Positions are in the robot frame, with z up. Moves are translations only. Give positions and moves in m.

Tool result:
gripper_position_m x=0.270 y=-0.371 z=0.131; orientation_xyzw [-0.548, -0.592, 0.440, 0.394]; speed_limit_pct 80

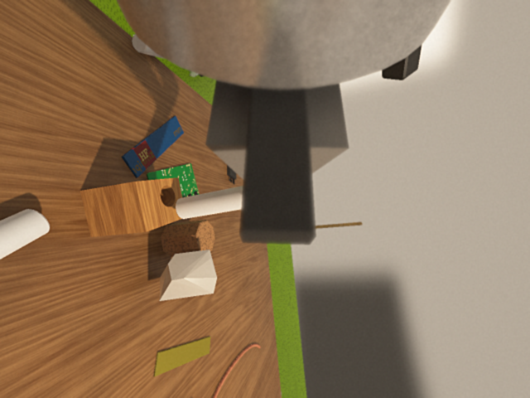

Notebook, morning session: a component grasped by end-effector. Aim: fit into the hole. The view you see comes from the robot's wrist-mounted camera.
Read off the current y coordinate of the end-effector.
-0.371 m
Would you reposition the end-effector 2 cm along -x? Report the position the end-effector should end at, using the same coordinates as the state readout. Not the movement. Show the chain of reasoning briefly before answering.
Now at x=0.270 y=-0.371 z=0.131
Move by x=-0.020 y=0.000 z=0.000
x: 0.270 - 0.020 = 0.250
y: -0.371 + 0.000 = -0.371
z: 0.131 + 0.000 = 0.131
Answer: x=0.250 y=-0.371 z=0.131
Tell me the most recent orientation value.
[-0.548, -0.592, 0.440, 0.394]
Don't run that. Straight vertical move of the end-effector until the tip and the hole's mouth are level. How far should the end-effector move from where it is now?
x=0.000 y=0.000 z=-0.008
